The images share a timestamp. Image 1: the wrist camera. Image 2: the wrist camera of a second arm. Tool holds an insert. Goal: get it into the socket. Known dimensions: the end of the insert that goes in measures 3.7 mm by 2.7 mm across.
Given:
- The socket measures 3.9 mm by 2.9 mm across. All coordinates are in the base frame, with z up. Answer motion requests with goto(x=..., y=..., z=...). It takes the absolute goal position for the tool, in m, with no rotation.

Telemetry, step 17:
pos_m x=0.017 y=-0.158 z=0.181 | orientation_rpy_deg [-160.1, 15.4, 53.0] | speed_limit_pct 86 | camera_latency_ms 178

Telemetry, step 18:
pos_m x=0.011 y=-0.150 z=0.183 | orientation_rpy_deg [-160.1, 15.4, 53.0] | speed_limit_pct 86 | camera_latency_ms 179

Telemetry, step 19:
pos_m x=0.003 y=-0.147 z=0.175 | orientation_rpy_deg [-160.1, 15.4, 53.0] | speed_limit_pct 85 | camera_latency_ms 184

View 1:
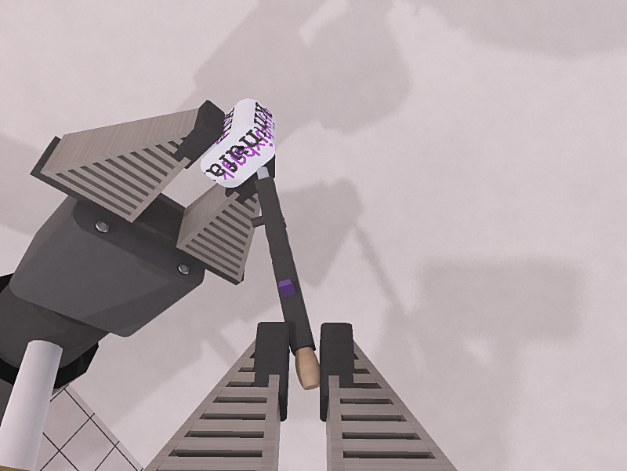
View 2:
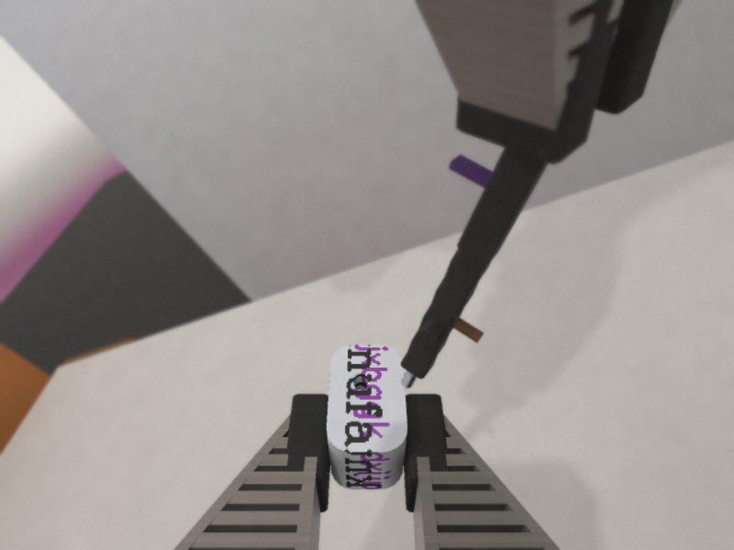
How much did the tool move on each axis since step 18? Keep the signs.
x=-0.008 y=0.003 z=-0.008
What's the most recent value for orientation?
[-160.1, 15.4, 53.0]
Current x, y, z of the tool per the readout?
x=0.003 y=-0.147 z=0.175
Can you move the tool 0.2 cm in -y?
goto(x=0.003, y=-0.149, z=0.175)
